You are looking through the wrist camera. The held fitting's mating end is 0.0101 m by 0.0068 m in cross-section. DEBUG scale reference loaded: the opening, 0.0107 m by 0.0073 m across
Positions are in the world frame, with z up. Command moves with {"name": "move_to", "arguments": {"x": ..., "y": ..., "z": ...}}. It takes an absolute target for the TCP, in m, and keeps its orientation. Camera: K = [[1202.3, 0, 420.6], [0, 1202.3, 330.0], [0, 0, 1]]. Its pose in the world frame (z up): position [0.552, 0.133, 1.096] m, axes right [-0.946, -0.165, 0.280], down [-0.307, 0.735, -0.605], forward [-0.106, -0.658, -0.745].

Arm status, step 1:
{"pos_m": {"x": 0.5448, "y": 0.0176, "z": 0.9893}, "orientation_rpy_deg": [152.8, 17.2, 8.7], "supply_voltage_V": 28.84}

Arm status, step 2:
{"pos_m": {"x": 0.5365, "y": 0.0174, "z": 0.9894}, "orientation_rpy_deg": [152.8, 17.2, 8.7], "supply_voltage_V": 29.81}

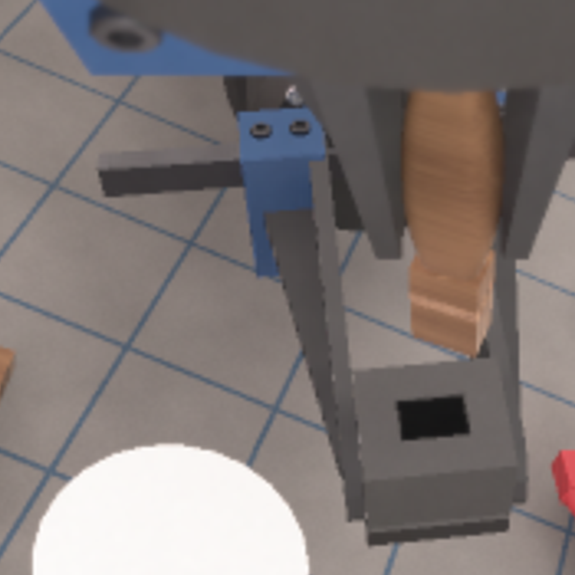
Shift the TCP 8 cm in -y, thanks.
{"name": "move_to", "arguments": {"x": 0.5365, "y": -0.0626, "z": 0.9894}}
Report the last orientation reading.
[152.8, 17.2, 8.7]
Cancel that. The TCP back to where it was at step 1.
{"name": "move_to", "arguments": {"x": 0.5448, "y": 0.0176, "z": 0.9893}}
